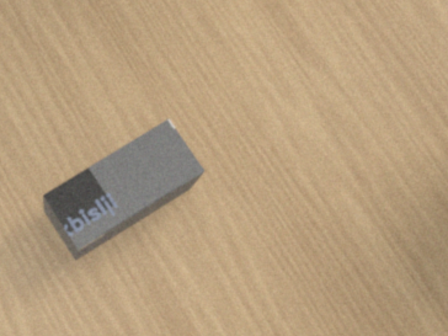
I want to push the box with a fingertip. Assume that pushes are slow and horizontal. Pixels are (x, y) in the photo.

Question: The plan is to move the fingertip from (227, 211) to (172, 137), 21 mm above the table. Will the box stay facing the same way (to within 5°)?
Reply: No.
